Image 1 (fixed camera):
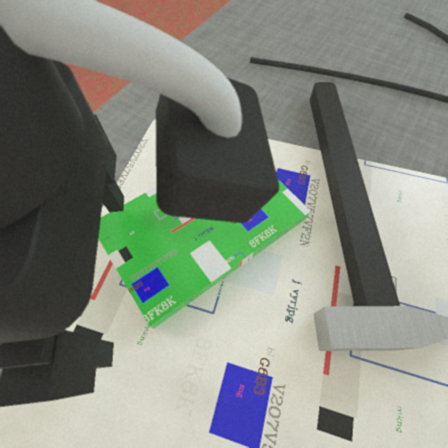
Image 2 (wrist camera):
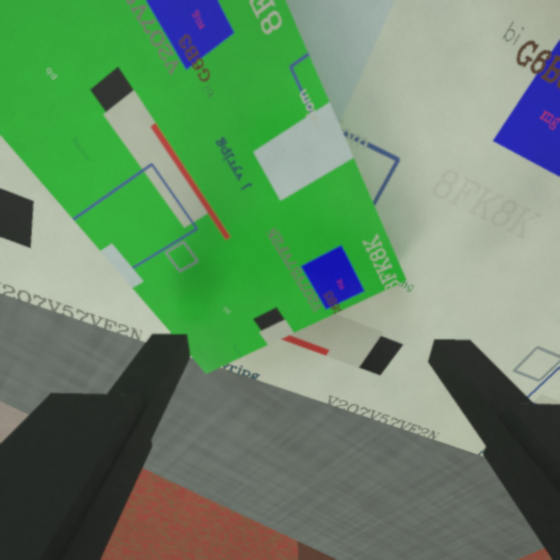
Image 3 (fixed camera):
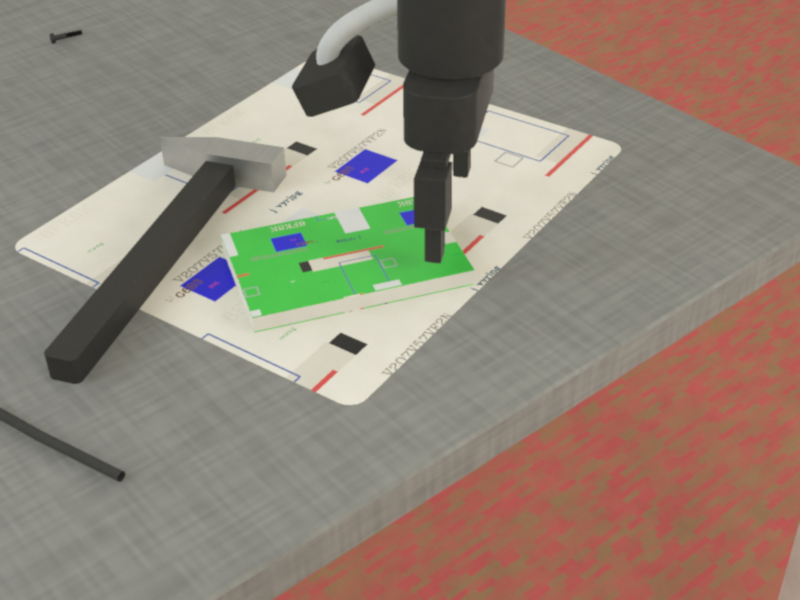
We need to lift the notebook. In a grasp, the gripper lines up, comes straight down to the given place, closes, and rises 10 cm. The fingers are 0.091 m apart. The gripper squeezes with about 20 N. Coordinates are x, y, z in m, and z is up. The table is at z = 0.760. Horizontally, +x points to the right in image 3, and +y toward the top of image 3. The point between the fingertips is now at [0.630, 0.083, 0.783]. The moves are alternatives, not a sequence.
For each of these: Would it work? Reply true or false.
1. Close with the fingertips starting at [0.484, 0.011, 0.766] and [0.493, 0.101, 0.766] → false
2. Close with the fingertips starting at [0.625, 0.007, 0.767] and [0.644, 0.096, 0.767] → false
